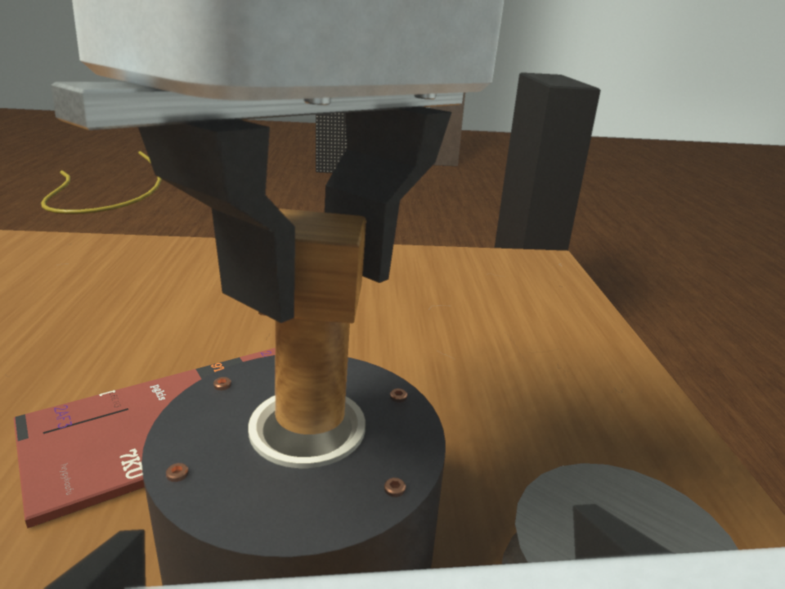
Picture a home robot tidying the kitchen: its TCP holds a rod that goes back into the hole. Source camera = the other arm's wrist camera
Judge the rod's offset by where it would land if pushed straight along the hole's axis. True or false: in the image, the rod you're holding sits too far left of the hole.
False
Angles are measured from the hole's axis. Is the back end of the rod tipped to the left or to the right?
right
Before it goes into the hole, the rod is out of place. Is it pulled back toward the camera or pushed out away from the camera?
Pushed out
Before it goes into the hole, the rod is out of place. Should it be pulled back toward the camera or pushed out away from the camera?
Pulled back
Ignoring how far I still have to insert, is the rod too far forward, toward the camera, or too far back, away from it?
It's too far back.
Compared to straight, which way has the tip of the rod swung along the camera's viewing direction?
Toward the camera
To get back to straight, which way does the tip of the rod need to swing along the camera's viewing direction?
Away from the camera
